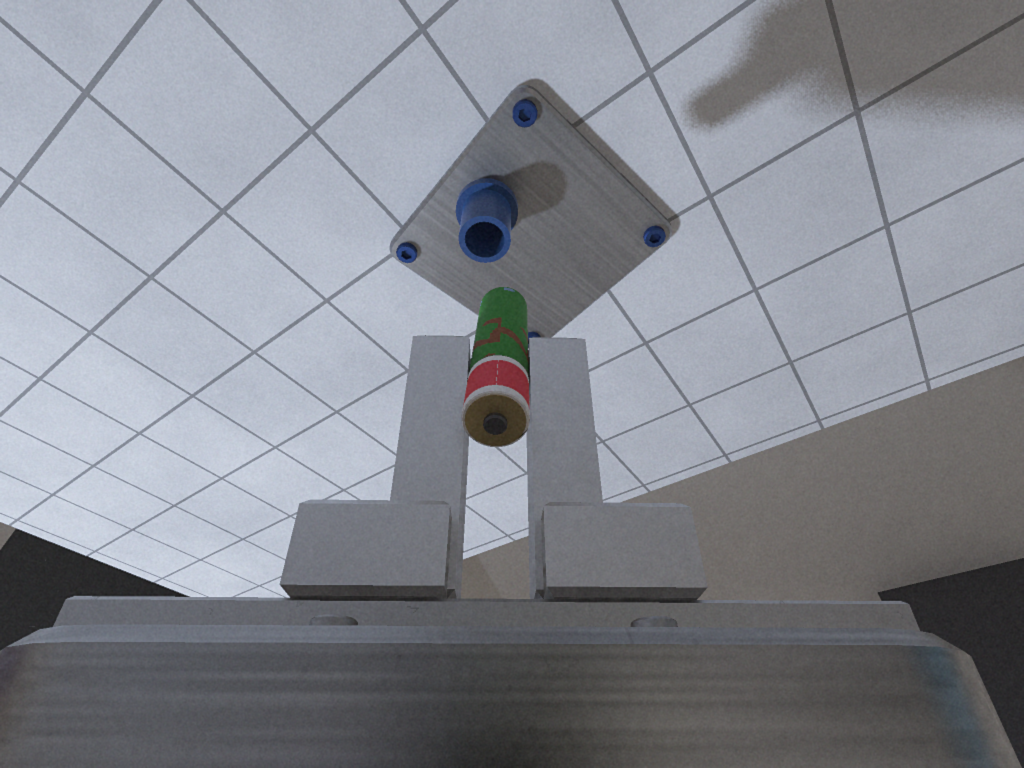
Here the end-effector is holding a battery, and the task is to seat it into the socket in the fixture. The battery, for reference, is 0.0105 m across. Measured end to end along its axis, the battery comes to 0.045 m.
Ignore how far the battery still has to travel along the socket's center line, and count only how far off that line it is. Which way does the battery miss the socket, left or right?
right
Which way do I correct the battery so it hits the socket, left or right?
left
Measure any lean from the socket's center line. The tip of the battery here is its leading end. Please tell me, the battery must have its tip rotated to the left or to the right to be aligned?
To the left.
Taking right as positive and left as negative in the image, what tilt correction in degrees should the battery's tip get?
-2°
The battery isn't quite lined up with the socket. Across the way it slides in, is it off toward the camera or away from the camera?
toward
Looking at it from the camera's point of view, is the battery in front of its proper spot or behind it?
front
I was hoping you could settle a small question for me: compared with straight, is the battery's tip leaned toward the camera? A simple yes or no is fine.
No
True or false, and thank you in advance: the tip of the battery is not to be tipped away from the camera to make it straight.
True
